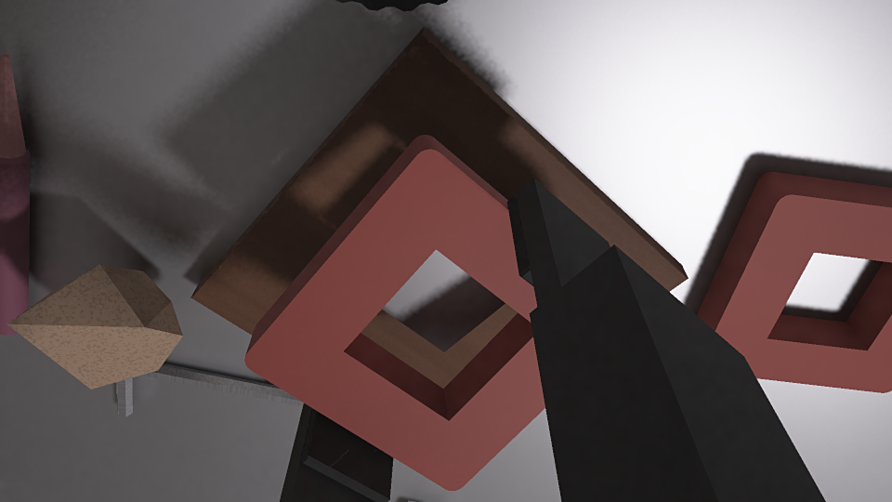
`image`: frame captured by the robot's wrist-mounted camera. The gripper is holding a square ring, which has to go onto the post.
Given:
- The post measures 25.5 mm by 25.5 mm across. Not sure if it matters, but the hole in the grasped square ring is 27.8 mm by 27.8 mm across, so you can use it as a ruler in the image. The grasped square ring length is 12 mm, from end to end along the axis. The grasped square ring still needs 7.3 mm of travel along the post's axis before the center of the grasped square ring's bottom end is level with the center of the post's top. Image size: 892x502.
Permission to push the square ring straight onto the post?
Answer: No. Tilt the square ring's rear end 7 deg to the left and 11 deg further from the camera, pivoting on its leading end. Then guide it straight on.
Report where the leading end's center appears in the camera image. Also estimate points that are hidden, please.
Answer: (437, 312)
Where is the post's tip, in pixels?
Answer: (440, 292)
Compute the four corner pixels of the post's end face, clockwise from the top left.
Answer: (360, 294), (436, 224), (521, 291), (444, 352)
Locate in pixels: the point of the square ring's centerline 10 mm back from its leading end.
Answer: (442, 336)
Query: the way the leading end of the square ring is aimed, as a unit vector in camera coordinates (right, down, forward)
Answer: [-0.10, -0.39, 0.92]
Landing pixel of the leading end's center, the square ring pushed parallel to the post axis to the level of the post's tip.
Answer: (438, 291)
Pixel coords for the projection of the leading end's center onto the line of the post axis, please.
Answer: (439, 313)
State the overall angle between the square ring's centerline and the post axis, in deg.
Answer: 13
